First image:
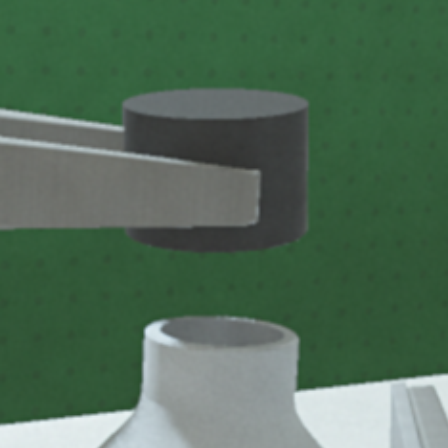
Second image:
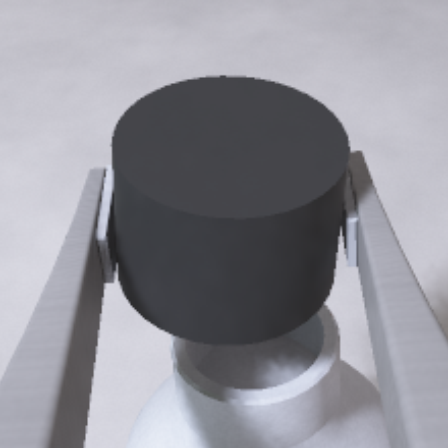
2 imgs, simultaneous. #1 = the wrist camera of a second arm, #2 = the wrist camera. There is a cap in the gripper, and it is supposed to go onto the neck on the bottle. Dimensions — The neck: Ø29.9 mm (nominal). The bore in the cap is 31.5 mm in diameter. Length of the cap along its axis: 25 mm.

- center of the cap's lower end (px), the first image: (216, 230)
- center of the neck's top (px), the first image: (221, 331)
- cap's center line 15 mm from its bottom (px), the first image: (215, 154)
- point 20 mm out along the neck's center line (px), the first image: (227, 230)
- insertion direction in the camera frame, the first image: [-0.05, 0.98, 0.18]
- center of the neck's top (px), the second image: (254, 335)
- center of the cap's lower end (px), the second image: (226, 263)
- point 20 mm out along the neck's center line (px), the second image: (248, 248)
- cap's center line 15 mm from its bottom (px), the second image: (229, 191)
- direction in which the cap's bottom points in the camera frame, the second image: [-0.05, 0.84, 0.54]
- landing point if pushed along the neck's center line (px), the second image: (234, 348)
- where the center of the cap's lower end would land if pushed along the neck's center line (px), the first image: (211, 327)

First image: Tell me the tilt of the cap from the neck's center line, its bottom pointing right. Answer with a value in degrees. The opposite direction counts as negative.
+3

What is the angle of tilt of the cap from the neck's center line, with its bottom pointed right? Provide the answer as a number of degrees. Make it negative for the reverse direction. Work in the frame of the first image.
+3

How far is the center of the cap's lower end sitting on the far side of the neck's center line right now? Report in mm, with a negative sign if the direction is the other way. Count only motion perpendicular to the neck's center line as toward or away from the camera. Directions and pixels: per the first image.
+3.9

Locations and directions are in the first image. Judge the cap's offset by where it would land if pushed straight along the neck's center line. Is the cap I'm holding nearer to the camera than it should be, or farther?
It's farther than it should be.

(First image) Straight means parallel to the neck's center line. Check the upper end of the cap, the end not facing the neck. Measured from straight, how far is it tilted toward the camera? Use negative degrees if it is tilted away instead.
5°

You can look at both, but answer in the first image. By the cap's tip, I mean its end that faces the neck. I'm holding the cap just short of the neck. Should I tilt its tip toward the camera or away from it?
Toward the camera.
